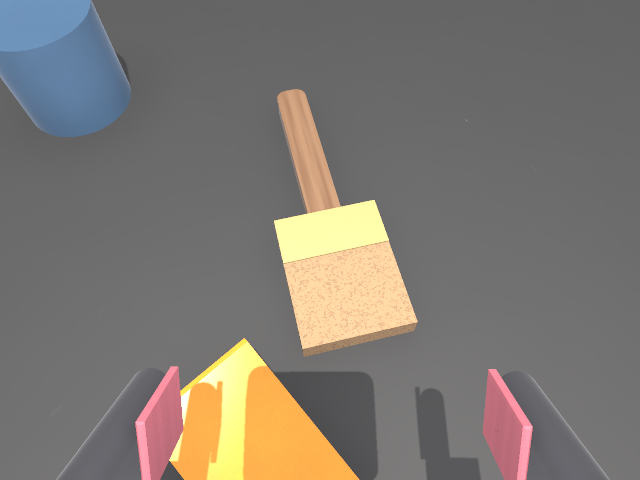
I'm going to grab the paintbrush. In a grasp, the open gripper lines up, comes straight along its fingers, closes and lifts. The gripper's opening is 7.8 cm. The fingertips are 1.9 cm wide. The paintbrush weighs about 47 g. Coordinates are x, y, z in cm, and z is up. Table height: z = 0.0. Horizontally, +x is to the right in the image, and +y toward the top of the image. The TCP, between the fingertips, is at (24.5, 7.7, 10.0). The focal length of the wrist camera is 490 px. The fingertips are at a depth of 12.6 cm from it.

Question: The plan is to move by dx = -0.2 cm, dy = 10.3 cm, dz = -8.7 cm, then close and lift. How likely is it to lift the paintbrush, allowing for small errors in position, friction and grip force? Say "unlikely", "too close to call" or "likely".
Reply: likely

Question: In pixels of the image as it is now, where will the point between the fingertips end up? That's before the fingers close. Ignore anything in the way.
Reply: (325, 232)

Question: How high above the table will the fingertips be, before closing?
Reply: 1.3 cm

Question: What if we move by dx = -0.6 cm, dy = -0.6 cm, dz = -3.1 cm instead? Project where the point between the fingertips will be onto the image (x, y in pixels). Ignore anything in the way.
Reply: (313, 442)

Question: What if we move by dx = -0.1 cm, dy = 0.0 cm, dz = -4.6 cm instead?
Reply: (328, 430)

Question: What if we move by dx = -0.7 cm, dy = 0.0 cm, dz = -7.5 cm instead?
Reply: (313, 443)

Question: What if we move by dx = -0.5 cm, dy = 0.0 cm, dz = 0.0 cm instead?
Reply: (310, 399)

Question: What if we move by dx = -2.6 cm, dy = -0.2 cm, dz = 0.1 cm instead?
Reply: (229, 405)

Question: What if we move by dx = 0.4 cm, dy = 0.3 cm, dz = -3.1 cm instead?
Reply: (345, 412)

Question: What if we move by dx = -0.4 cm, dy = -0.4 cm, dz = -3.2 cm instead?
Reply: (318, 437)
